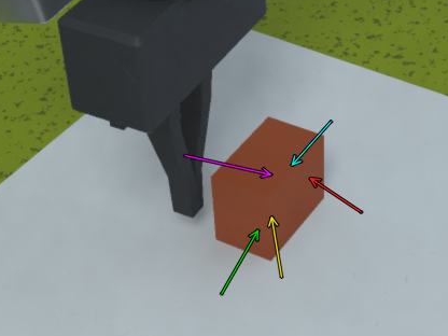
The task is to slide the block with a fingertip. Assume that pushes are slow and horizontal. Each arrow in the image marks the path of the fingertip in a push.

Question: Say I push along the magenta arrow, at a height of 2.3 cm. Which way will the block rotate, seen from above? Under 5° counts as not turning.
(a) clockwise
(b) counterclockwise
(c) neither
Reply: a
